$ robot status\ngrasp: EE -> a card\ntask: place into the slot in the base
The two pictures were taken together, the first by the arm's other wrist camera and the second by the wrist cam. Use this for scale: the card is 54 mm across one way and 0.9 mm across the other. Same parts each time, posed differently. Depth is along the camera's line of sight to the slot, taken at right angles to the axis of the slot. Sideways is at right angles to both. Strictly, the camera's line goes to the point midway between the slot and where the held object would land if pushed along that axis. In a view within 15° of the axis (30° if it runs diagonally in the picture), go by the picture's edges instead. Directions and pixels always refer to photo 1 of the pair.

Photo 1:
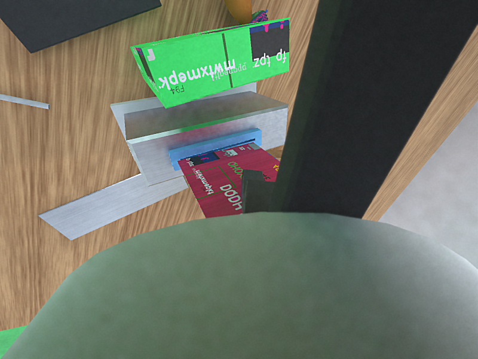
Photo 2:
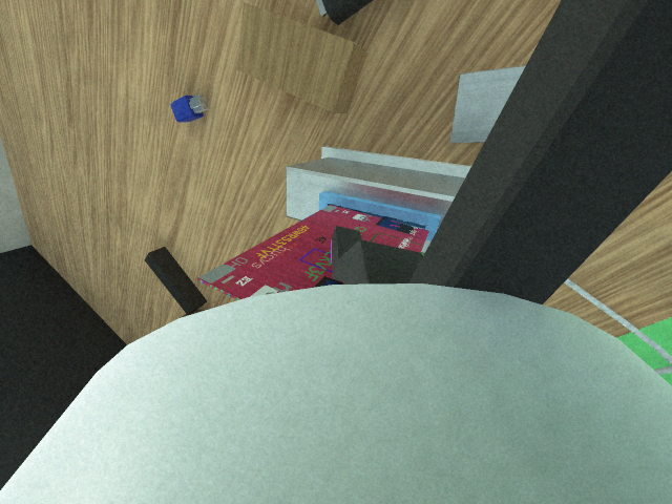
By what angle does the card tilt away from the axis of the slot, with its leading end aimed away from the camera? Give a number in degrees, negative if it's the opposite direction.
0.0

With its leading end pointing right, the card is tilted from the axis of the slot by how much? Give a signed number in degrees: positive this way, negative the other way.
0.0

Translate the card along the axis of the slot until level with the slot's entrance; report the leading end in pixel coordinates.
[217, 150]

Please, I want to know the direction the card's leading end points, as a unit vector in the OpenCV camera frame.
[-0.46, -0.52, 0.72]

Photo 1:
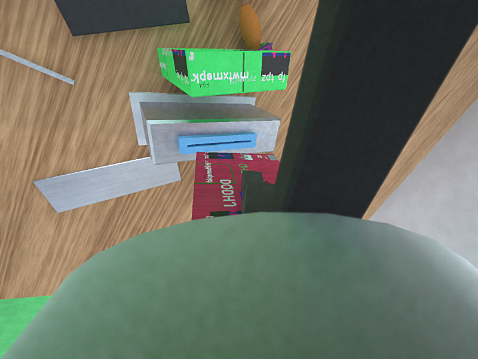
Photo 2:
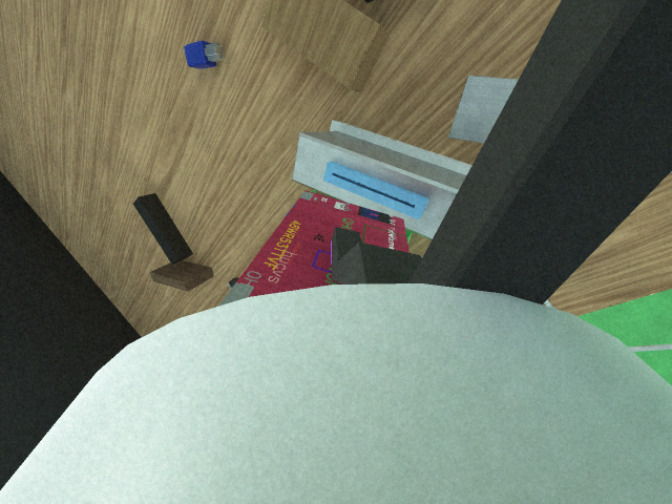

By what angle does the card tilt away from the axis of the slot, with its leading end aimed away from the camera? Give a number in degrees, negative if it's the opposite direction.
14.7

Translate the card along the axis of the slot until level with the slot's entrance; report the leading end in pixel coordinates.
[221, 140]

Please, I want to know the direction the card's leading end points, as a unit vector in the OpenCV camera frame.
[-0.17, -0.52, 0.84]

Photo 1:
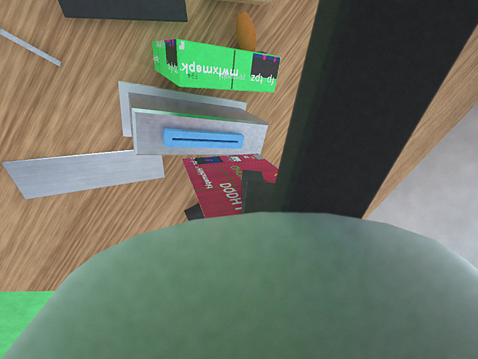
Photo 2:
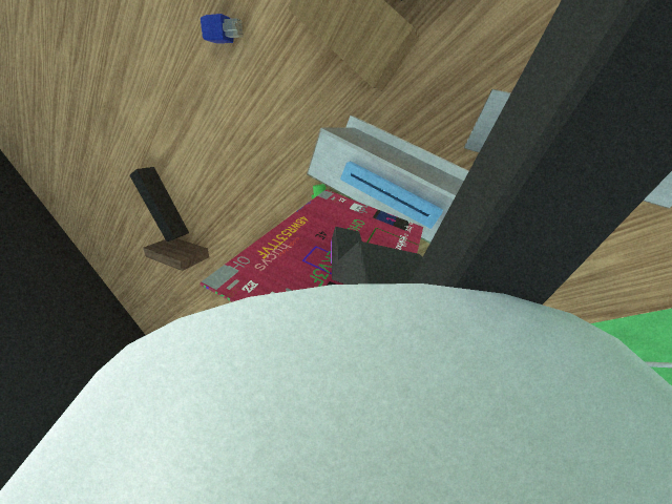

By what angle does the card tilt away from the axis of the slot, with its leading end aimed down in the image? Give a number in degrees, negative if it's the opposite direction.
4.8

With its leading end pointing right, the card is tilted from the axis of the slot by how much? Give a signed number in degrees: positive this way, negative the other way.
4.3

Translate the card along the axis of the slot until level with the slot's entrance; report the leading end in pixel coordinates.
[207, 140]

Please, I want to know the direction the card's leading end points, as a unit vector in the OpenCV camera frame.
[-0.39, -0.47, 0.79]

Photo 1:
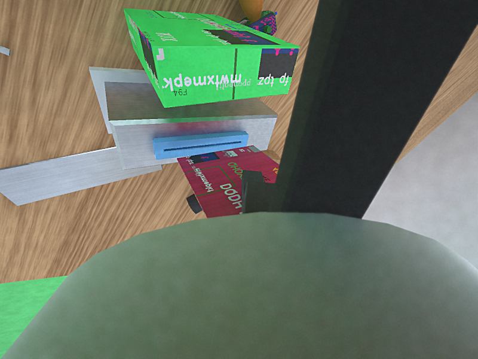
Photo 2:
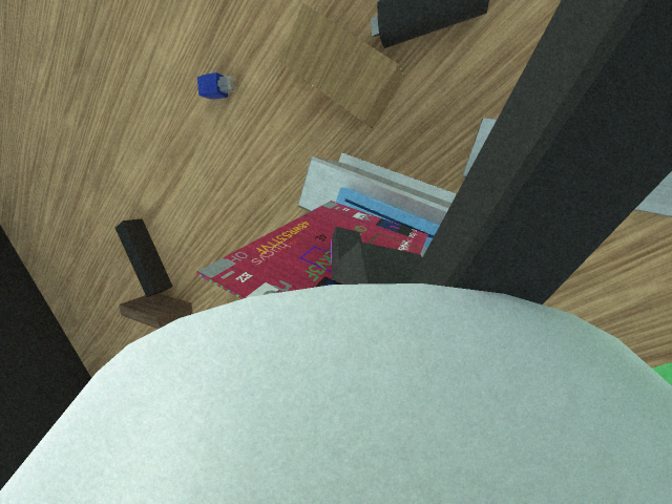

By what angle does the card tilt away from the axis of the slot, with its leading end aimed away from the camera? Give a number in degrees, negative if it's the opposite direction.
10.1

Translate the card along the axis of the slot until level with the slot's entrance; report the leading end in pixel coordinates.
[213, 145]

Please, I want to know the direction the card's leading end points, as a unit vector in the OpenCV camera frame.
[-0.46, -0.52, 0.72]

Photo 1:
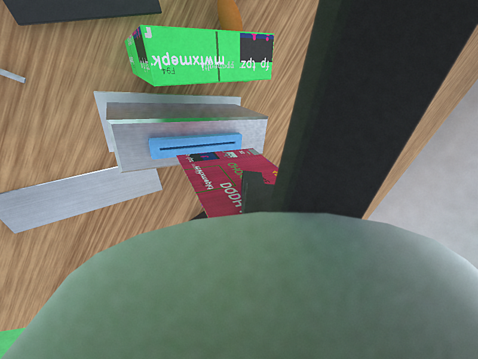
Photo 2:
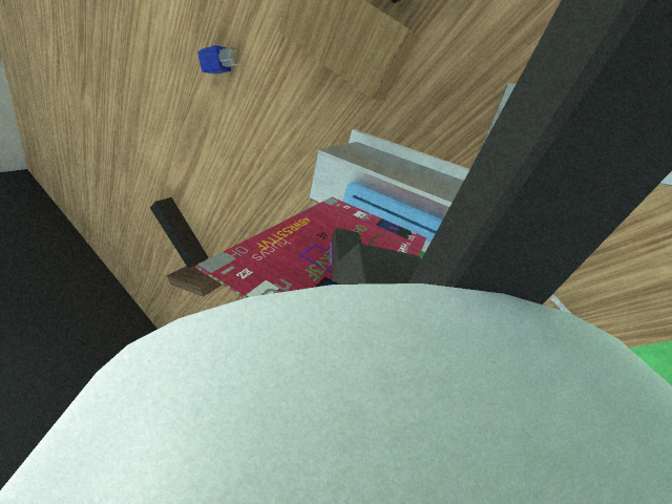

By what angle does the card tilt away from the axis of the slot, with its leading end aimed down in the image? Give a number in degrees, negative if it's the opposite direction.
-2.3

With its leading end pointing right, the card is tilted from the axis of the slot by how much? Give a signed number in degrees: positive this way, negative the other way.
2.7

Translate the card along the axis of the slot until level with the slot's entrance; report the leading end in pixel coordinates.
[210, 145]

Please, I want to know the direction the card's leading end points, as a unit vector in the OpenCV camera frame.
[-0.46, -0.52, 0.72]

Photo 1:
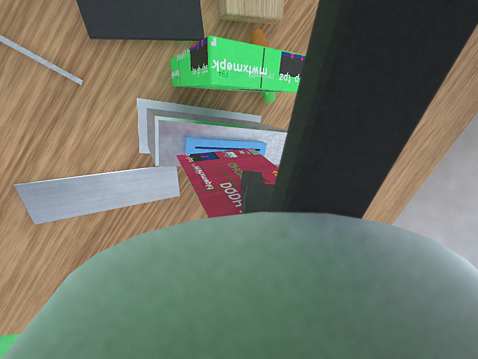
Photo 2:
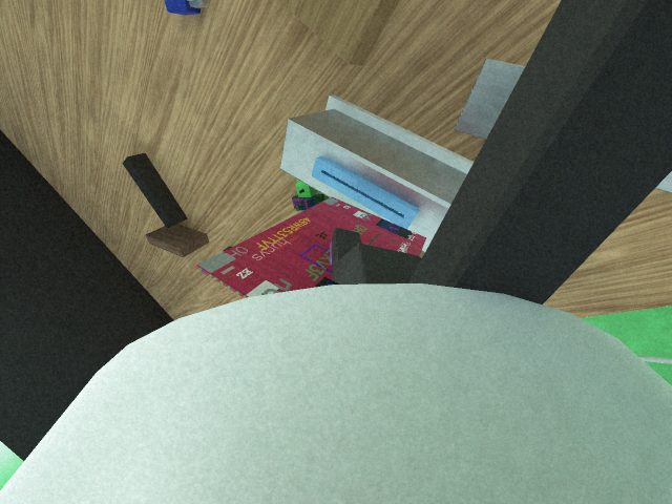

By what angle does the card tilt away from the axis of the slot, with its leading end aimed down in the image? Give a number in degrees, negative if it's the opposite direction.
-8.1

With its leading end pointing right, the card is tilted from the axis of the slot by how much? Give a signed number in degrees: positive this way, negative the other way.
0.7

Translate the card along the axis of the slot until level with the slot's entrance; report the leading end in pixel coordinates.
[211, 147]

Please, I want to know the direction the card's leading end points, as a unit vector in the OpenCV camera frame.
[-0.46, -0.52, 0.72]
